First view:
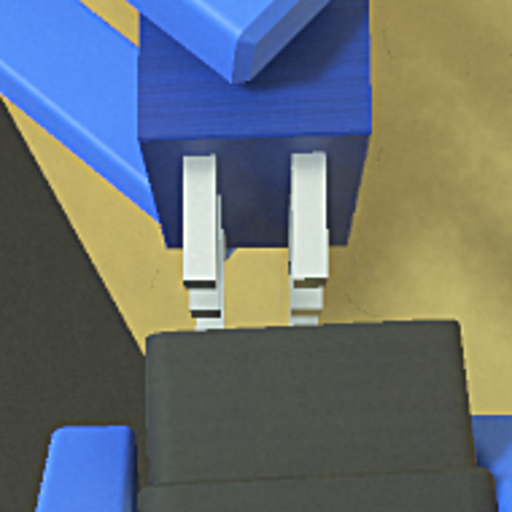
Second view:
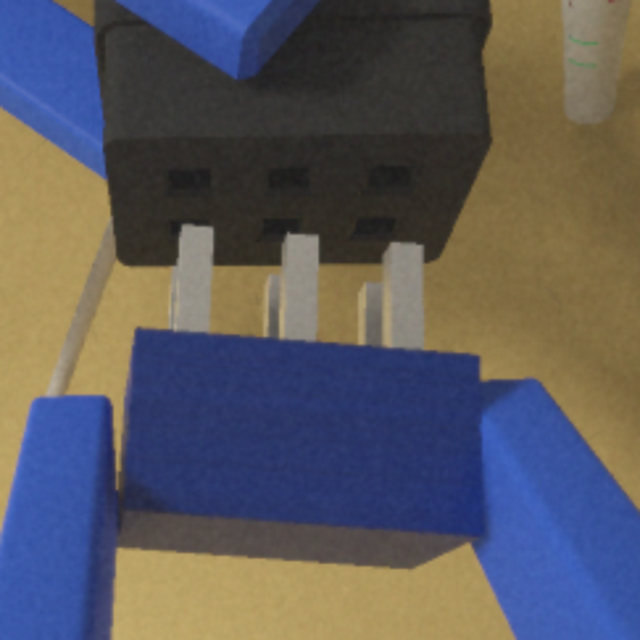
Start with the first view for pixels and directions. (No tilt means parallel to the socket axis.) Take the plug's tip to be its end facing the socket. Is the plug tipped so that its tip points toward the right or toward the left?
Its tip points toward the left.
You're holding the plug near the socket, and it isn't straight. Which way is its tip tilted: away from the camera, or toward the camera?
away
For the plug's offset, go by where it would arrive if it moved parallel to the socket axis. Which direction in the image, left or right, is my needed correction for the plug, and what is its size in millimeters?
Right, 2.4 mm
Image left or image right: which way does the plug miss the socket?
Image left
